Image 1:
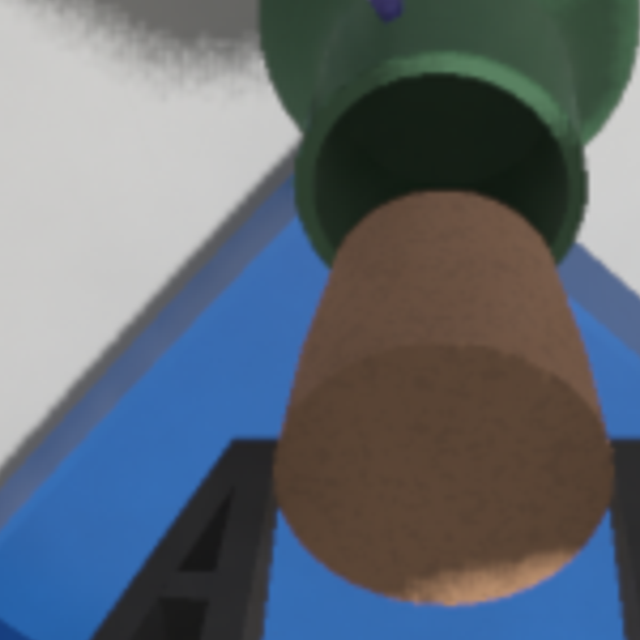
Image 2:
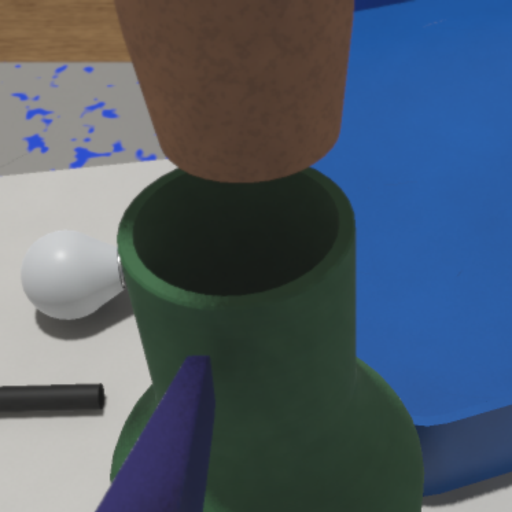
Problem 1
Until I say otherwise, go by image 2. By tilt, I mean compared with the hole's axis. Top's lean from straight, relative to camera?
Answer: 1.9° away from the camera.
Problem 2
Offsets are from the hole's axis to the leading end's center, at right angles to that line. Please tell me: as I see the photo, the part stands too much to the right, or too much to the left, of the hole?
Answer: Too much to the right
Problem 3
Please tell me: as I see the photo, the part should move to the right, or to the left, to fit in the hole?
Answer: To the left
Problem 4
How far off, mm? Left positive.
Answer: -3.4 mm
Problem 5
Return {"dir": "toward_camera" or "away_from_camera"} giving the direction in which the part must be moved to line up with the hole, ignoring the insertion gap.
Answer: {"dir": "toward_camera"}
